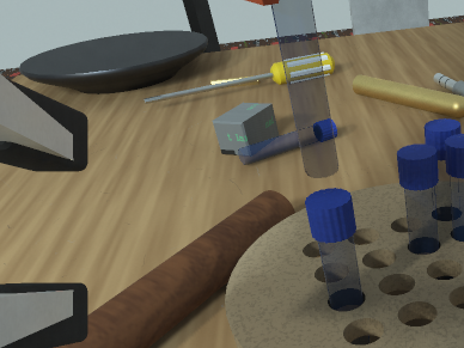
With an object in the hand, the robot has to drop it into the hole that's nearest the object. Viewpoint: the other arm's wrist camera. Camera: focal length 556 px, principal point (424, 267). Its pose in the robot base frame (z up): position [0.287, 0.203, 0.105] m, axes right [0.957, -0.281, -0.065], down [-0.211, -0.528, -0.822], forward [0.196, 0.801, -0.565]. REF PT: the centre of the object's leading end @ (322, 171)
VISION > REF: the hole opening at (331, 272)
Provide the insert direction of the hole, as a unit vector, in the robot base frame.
[0.00, 0.00, -1.00]
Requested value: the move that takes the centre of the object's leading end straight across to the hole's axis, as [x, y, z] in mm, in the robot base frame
[-2.4, -1.2, 0.0]
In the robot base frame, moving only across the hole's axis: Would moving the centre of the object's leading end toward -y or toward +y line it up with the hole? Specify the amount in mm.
-y, 1 mm
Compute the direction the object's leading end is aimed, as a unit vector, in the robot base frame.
[0.00, 0.00, -1.00]
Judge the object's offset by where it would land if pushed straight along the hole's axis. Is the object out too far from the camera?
Yes
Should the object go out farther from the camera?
No
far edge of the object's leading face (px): (321, 165)
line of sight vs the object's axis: 66.5 degrees
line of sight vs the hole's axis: 56.4 degrees
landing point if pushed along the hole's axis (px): (340, 267)
